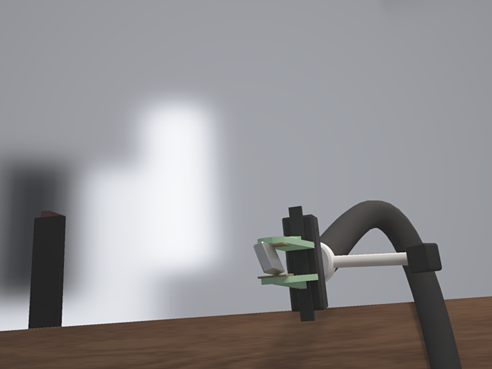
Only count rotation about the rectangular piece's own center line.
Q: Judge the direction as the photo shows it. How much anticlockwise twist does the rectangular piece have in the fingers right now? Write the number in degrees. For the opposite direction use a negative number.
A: 19
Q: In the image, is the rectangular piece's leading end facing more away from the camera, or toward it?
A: Toward
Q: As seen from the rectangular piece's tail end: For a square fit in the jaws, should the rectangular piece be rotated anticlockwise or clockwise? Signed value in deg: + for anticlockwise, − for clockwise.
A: 19
